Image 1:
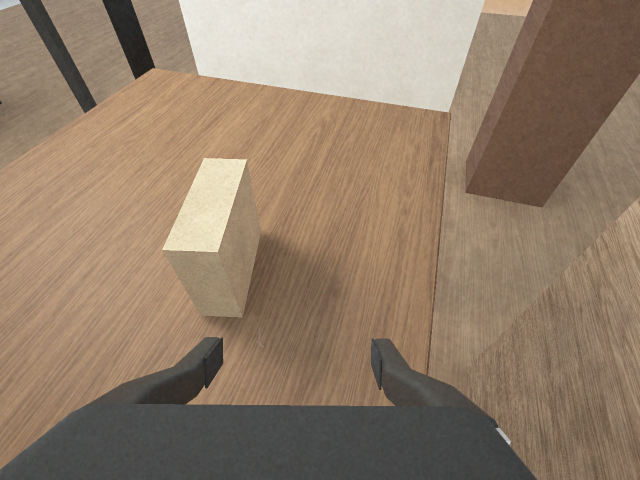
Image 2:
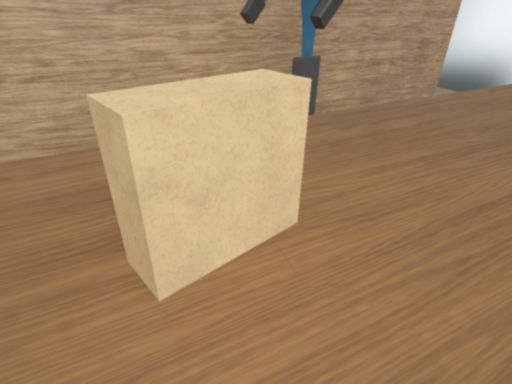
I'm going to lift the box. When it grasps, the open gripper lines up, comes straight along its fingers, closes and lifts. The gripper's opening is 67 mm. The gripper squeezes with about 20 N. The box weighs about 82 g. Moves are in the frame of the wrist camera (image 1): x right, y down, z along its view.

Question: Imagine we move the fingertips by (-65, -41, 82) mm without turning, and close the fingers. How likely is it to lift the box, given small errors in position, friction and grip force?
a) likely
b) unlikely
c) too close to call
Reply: a

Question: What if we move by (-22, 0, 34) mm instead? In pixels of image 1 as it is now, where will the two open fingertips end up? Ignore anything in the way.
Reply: (201, 329) and (322, 330)

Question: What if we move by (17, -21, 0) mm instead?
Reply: (260, 303) and (407, 304)

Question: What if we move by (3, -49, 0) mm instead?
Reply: (230, 242) and (378, 243)

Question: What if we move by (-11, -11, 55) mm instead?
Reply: (231, 302) and (339, 303)

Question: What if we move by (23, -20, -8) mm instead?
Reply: (270, 311) and (427, 312)

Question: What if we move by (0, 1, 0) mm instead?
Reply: (223, 353) and (371, 354)

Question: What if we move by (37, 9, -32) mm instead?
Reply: (302, 405) and (490, 407)
